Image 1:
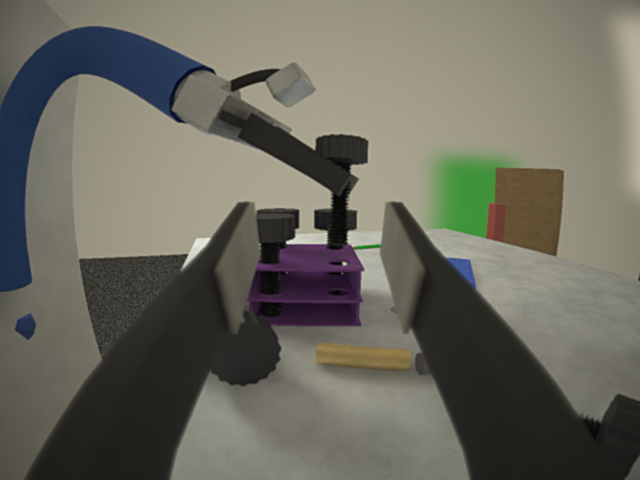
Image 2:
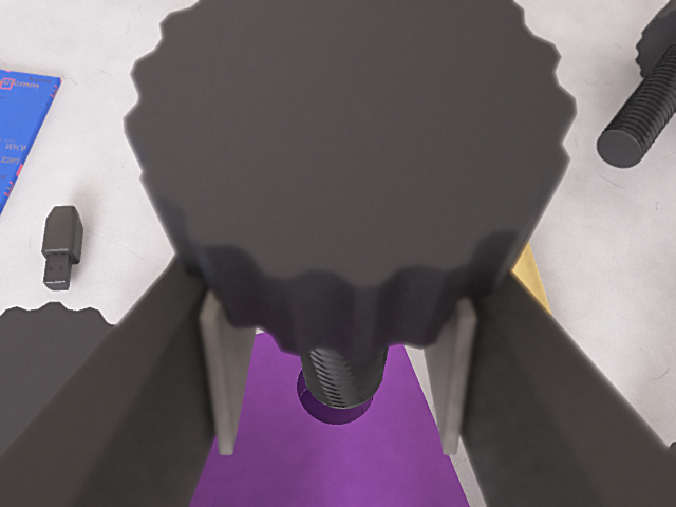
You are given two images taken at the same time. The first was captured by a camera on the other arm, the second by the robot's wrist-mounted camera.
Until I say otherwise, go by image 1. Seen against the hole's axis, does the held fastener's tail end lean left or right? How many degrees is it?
right, 1 degree

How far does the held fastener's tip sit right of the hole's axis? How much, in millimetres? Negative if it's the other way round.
-1.7

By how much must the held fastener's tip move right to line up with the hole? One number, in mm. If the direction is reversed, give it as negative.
1.7

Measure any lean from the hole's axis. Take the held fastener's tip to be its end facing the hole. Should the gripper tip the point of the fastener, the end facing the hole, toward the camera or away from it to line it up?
Away from it
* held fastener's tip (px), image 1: [337, 244]
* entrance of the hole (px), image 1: [339, 262]
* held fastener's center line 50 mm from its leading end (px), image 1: [340, 189]
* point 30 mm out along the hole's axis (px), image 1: [339, 230]
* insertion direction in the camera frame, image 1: [-0.01, 0.98, 0.18]
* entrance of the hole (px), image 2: [335, 385]
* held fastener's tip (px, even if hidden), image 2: [343, 370]
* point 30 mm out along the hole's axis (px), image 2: [345, 346]
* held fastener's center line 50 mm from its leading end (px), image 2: [345, 277]
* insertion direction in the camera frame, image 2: [-0.08, 0.49, 0.87]
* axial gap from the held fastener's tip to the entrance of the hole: 17.3 mm
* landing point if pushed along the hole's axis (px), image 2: [337, 391]
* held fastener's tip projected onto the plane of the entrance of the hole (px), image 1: [337, 262]

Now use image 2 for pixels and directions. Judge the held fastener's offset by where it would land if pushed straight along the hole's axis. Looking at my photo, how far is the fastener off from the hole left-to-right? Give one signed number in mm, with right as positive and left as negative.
+0.9 mm
